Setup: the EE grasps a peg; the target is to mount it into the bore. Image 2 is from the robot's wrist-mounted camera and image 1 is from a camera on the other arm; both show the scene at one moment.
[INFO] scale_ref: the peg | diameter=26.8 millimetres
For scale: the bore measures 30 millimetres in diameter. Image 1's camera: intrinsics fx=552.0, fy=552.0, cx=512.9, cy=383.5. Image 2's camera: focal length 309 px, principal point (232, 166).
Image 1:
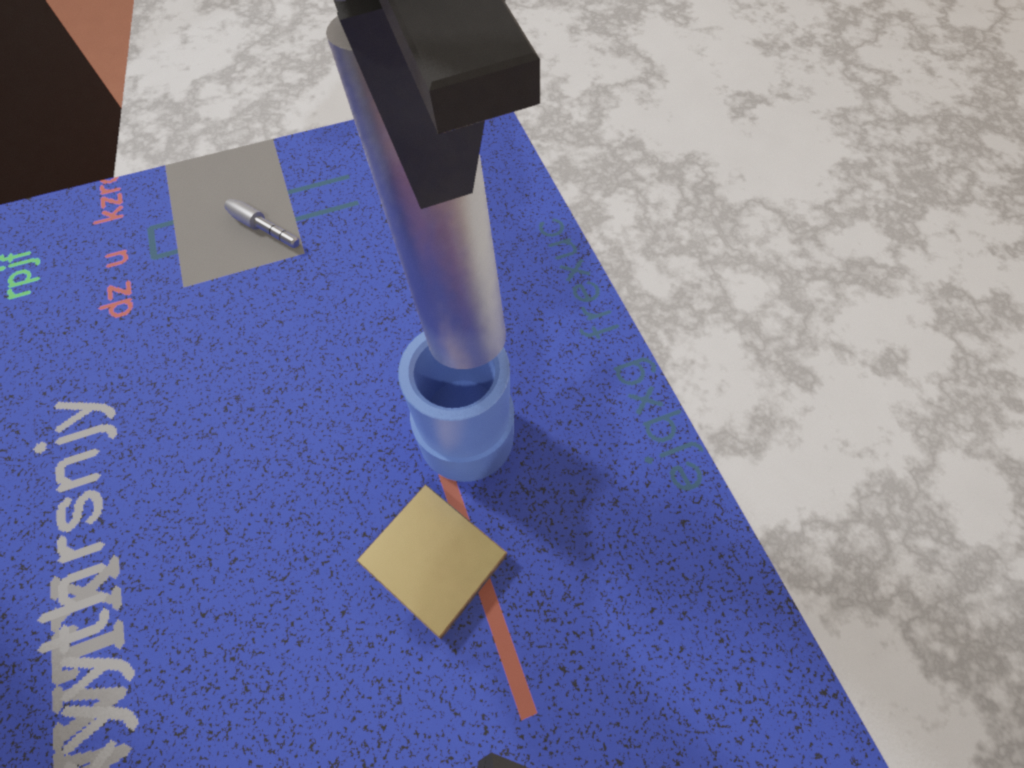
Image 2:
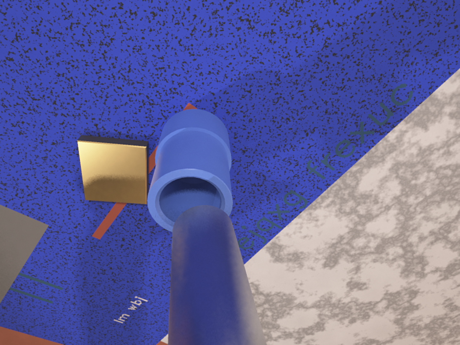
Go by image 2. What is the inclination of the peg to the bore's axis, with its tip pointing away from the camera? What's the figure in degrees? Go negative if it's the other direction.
10
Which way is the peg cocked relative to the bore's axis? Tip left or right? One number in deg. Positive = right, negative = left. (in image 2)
-4
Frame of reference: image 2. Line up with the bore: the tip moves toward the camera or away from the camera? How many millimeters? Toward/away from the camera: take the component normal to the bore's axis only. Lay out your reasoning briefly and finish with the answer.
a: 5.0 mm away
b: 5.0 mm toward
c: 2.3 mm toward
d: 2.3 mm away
Image 2: tip at (203, 231), bore at (190, 204)
Image 1: tip at (467, 338), bore at (454, 368)
Let g be the gap along the axis, d the offset away from image 2's camera, and s the offset to the right in image 2
s ≈ 6.4 mm
In image 2 it looks 11.4 mm out along the axis: 0.63 g + 0.78 d - 0.03 s = 11.4
In image 1 it looks 9.6 mm out along the axis: 0.48 g - 0.66 d + 0.58 s = 9.6
Solving: g = 15.5 mm, d = 2.3 mm
Final answer: c
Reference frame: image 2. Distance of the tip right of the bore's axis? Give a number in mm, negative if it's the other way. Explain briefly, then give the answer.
Tip at (203, 231), bore at (190, 204)
Gap along the axis ≈ 15.6 mm
Pushed straight in, it lands at (203, 209)
Its miss has a component of 13.3 px right
Scale that way ≈ 2.08 px/mm
Offset = 13.3 / 2.08 = 6.4 mm
Final answer: 6.4
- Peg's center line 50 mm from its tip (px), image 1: (438, 217)
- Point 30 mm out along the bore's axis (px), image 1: (445, 324)
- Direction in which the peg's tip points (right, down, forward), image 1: [0.09, 0.58, 0.81]
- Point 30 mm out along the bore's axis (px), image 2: (186, 252)
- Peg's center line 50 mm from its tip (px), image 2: (214, 327)
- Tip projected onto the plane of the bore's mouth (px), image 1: (470, 359)
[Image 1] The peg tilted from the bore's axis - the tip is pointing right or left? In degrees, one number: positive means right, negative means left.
4
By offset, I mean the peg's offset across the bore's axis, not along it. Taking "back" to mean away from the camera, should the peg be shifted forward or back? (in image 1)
forward
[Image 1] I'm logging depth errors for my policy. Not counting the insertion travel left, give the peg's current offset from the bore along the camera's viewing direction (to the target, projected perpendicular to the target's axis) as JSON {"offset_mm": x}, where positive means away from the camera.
{"offset_mm": 2.7}
